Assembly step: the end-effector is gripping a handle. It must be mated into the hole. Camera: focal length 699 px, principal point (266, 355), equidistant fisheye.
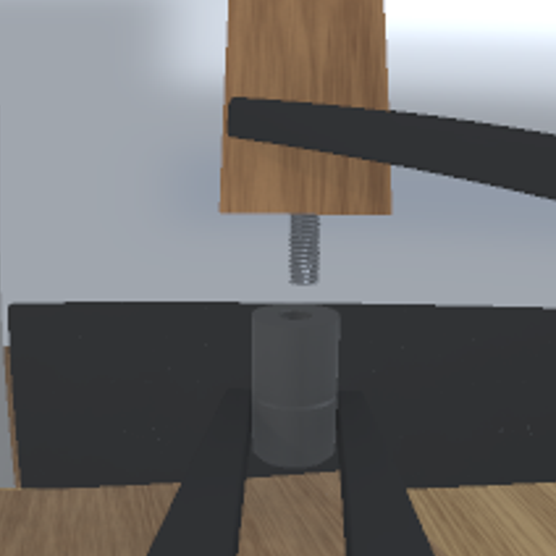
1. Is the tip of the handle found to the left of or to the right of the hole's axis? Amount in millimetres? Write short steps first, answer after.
Tip at (304, 282), hole at (295, 314)
Gap along the axis ≈ 7.5 mm
Pushed straight in, it lands at (303, 320)
Its miss has a component of 8.1 px to the right
Scale that way ≈ 5.07 px/mm
Offset = 8.1 / 5.07 = 1.6 mm
Answer: right, 1.6 mm
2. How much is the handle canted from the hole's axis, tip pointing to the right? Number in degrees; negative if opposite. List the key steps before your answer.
Tip at (304, 282)
50 mm back along its center line: (305, 18)
If it were straight, that would be at (305, 18)
The difference has a component of 0.0 px to the left
At about 5.5 px/mm, that's 0.0 / 5.5 = 0.0 mm
Its rear end leans asin(0.0 / 50) = 0° that way
Answer: 0
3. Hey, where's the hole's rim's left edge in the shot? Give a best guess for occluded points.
(278, 314)
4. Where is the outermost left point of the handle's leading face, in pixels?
(288, 282)
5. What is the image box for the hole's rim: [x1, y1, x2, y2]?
[278, 310, 312, 319]
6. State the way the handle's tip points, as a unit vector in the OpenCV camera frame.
[0.00, 0.94, 0.33]
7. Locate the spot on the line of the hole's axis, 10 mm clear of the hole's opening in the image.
(296, 265)
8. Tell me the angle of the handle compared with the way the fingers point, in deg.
96 degrees
